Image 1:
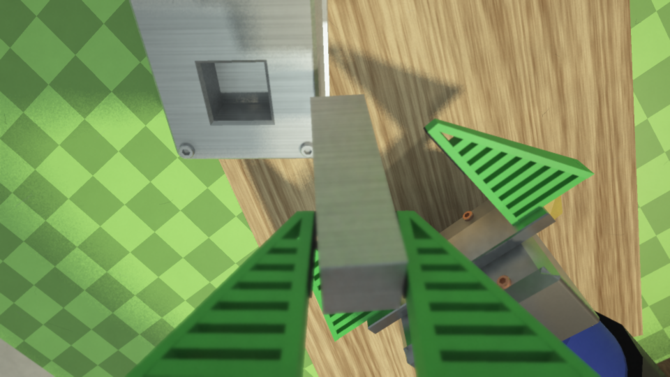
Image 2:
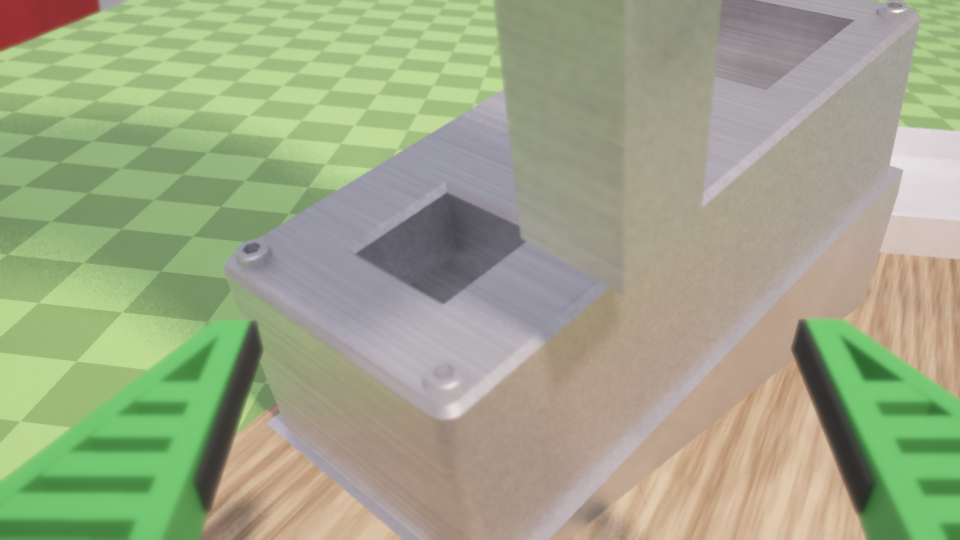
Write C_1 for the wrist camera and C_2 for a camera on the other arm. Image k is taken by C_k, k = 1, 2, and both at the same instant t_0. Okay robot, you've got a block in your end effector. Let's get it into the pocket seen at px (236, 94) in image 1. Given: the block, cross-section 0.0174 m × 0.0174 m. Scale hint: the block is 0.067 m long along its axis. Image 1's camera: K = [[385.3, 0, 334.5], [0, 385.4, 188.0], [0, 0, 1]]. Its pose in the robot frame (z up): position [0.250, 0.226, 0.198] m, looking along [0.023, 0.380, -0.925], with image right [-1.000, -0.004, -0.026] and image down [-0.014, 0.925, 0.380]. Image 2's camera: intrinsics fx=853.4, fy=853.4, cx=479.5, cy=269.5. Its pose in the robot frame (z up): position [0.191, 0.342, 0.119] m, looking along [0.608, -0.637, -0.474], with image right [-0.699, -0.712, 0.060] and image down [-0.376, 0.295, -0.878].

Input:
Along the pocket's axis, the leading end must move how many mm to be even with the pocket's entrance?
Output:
18.5 mm

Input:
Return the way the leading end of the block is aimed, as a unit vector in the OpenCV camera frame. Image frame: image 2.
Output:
[0.12, 0.68, 0.72]

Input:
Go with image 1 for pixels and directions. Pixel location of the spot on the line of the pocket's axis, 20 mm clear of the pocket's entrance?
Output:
(223, 119)

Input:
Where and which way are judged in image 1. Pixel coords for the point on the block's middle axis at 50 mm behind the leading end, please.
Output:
(353, 230)

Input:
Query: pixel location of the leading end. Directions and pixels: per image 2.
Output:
(610, 230)

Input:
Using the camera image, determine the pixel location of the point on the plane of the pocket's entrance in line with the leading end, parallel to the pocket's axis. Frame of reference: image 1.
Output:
(338, 95)

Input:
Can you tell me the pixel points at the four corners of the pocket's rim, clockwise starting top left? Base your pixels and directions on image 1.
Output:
(199, 64), (263, 63), (271, 122), (212, 122)

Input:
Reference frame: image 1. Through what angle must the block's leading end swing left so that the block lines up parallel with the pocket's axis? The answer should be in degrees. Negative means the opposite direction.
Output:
-7

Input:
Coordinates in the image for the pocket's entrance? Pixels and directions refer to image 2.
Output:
(444, 237)

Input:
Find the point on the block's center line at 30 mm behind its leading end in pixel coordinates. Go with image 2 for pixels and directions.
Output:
(608, 38)

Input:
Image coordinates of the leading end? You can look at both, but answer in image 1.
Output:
(337, 118)

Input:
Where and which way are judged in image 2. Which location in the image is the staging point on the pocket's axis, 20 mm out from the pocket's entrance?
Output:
(425, 140)

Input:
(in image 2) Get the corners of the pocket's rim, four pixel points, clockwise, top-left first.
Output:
(353, 247), (445, 186), (536, 227), (442, 298)

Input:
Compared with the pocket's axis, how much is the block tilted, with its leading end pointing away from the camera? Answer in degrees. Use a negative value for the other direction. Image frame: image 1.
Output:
-3

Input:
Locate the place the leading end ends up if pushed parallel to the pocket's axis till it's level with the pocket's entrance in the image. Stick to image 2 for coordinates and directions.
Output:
(613, 328)

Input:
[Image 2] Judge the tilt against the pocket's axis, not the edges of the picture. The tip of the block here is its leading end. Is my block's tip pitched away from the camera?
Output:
Yes.

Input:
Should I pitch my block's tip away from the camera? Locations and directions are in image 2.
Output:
No.

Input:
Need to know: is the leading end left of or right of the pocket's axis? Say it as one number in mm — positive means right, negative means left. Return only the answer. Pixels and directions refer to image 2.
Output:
25.7
